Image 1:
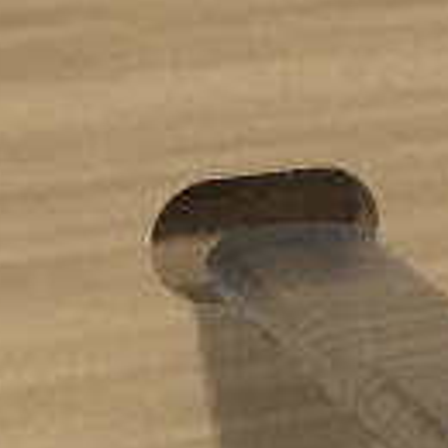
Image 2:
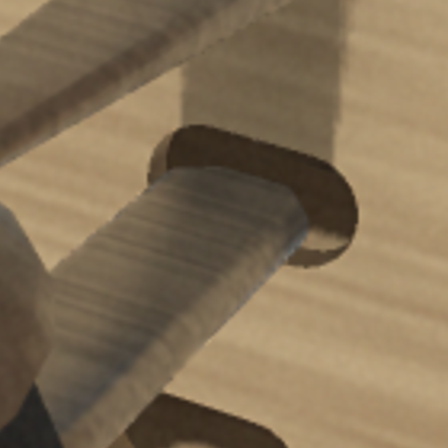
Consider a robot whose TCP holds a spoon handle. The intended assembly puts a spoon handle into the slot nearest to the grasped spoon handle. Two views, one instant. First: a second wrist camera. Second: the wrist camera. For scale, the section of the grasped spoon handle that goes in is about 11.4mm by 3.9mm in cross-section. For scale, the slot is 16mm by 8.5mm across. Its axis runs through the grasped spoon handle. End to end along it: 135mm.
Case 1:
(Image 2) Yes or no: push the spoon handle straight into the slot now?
Yes. It's lined up and straight, so slide it straight in.
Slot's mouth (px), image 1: (266, 235)
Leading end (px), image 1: (267, 242)
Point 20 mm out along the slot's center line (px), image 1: (377, 327)
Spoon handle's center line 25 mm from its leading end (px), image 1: (410, 361)
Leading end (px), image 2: (251, 191)
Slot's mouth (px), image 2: (251, 196)
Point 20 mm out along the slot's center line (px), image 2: (146, 293)
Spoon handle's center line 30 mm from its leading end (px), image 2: (85, 345)
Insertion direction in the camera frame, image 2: [0.43, -0.40, 0.81]
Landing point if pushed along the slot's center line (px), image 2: (252, 190)
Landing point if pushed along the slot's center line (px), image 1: (266, 241)
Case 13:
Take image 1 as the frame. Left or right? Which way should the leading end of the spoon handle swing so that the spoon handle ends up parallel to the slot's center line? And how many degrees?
0°
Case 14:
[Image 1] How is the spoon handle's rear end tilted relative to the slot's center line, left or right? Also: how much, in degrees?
0°
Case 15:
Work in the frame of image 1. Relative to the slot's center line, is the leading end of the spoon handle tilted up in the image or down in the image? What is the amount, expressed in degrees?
0°
